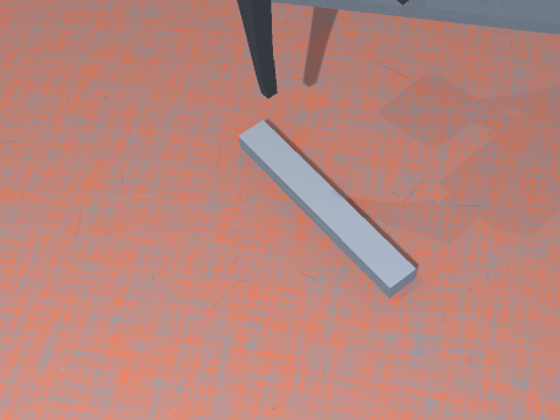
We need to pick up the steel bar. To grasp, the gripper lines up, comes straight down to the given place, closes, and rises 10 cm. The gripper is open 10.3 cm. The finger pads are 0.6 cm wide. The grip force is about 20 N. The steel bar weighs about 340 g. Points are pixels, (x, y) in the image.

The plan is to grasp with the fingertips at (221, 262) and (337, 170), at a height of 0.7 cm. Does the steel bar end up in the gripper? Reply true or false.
true
